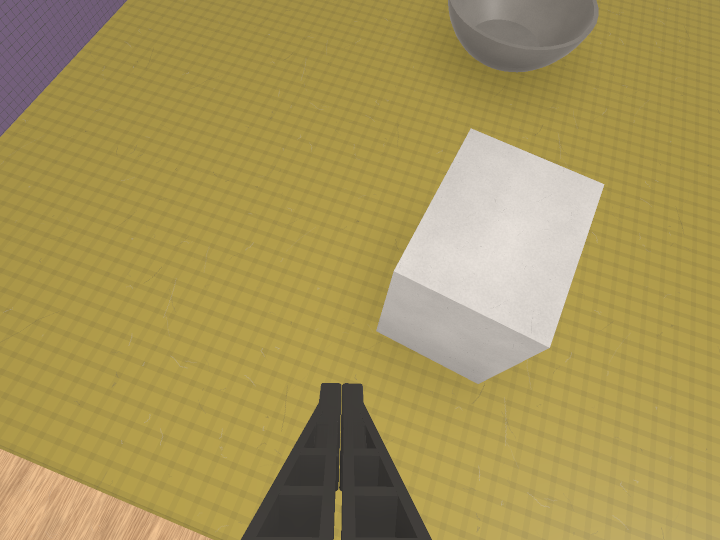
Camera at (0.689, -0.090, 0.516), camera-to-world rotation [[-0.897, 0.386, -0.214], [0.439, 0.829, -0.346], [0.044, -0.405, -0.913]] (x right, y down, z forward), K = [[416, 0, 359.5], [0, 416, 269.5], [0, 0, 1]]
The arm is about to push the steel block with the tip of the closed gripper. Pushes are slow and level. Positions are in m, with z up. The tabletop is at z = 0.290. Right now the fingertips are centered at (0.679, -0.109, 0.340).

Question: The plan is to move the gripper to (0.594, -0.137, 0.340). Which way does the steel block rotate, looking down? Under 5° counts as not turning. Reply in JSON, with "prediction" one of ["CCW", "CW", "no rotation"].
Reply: {"prediction": "no rotation"}

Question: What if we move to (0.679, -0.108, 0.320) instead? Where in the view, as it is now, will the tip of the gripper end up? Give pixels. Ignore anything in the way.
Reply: (341, 404)
